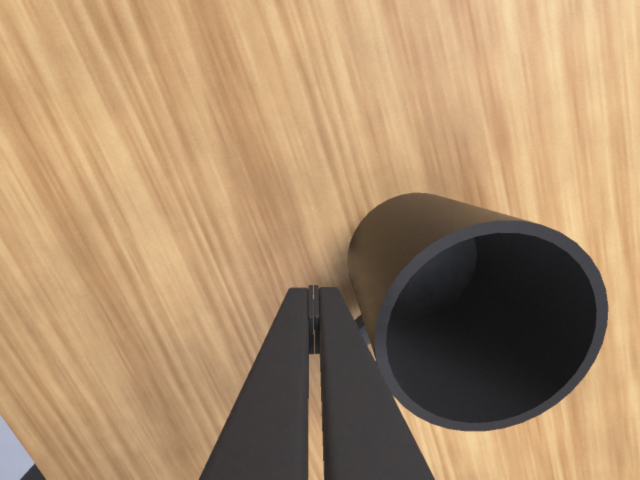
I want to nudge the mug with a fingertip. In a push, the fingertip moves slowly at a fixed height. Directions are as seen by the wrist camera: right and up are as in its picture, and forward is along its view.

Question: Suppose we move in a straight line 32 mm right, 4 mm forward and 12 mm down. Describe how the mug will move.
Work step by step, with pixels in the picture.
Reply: The push goes from (313, 302) to (398, 332).
In the picture, it goes mostly right.
The center of mass is at (425, 291). Projected to the push's height, it's at (446, 316).
The push's line passes below the center of mass.
Pushing right, below the center of mass, turns it counterclockwise.
Answer: It slides, and turns counterclockwise by about 15° (seen from above).
